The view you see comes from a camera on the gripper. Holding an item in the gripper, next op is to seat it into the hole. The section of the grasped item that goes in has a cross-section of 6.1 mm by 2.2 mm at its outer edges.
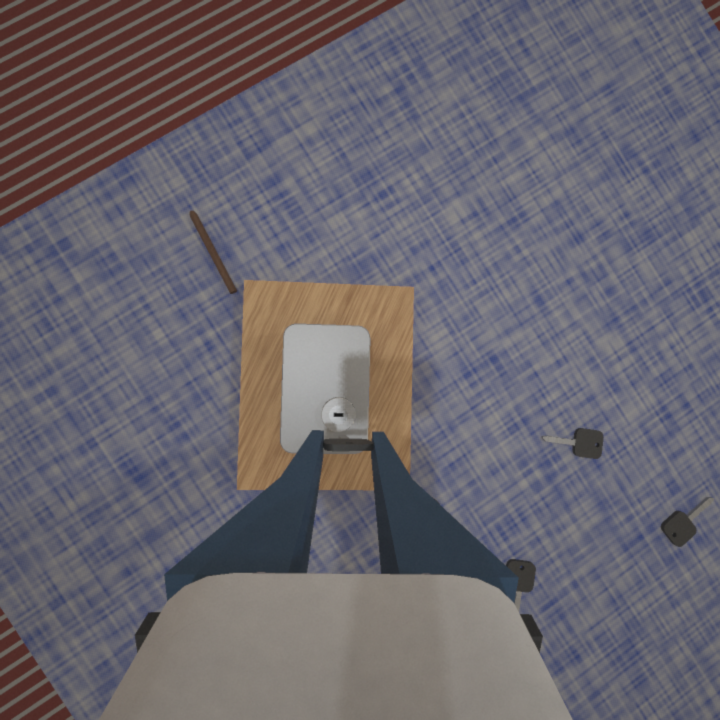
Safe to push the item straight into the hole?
Not yet. Swing the item's rear end 5° left and 5° toward the bottom of the picture, pivoting on its tip. Move the item 1.2 mm left and 12.1 mm toward the top of the picture. Then guide it straight in.
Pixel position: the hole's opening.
(338, 414)
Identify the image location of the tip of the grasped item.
(340, 436)
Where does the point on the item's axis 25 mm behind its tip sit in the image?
(344, 440)
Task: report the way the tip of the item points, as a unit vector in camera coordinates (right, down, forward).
[-0.15, 0.12, 0.98]
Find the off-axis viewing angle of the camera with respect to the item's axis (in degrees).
8
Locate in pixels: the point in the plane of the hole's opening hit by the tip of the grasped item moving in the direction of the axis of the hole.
(340, 433)
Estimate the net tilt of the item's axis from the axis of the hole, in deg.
7
